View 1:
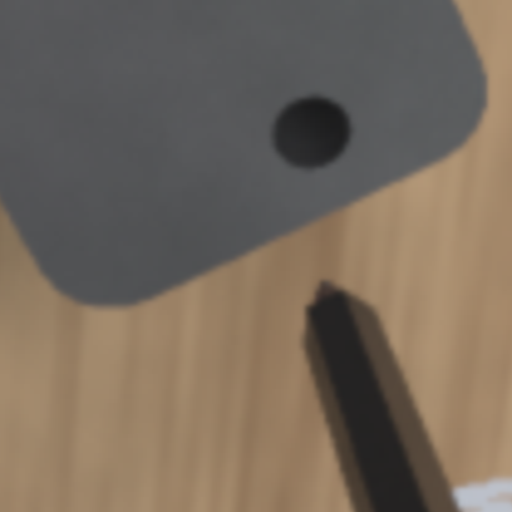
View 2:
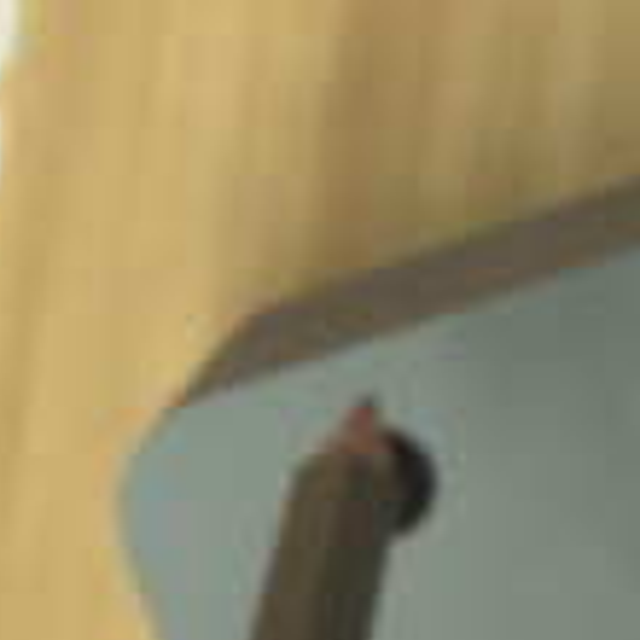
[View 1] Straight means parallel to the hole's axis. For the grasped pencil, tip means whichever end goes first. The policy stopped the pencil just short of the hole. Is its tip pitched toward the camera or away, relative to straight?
Its tip is pitched away from the camera.

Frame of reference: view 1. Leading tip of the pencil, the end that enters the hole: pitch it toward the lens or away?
Toward the lens

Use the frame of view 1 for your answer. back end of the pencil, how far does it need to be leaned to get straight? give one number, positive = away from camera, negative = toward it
+13°

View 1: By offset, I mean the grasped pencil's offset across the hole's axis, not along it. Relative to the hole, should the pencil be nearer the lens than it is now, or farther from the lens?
Nearer

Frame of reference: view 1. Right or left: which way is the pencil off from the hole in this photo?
It's off to the left.
